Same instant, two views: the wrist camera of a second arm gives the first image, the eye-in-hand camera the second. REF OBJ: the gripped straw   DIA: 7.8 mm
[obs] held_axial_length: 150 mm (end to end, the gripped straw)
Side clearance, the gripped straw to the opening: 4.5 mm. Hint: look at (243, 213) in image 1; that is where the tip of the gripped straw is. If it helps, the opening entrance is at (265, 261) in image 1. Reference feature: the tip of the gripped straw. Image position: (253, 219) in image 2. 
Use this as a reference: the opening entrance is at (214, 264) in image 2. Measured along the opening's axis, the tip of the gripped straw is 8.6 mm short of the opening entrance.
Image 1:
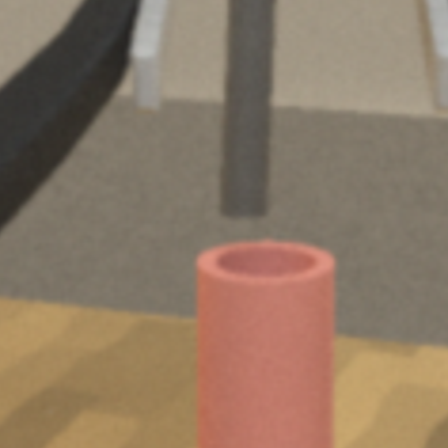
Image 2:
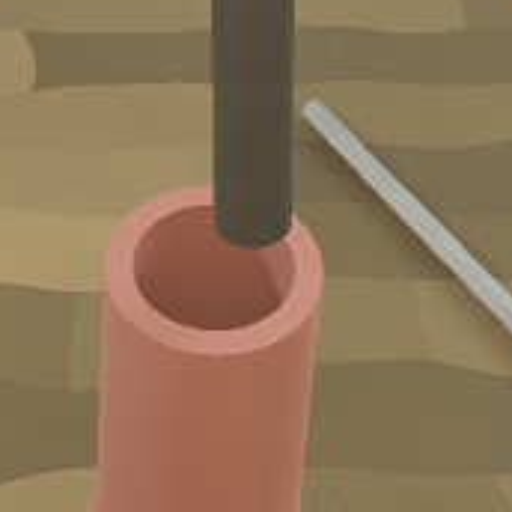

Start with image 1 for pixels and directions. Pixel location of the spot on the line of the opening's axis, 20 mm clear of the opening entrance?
(266, 141)
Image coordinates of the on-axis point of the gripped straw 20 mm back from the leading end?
(248, 91)
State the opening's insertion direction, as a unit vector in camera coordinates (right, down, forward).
[0.00, 1.00, 0.09]
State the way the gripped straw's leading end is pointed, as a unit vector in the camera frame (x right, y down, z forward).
[-0.04, 1.00, 0.04]
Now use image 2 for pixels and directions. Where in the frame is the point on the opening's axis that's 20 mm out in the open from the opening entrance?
(225, 108)
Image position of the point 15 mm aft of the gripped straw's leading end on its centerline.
(253, 95)
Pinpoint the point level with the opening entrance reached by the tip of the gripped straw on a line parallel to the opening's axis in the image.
(247, 285)
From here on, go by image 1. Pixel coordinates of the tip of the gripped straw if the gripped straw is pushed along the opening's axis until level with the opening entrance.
(243, 265)
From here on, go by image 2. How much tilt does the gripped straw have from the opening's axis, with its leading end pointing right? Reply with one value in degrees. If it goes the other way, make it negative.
+4
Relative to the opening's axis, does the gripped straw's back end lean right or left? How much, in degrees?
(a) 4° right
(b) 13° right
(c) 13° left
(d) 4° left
d
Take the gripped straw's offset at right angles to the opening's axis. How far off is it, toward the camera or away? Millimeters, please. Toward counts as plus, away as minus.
+2.3 mm
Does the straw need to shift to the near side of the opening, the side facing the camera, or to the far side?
far
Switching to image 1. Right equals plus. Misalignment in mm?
-3.7 mm
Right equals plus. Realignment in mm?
3.7 mm
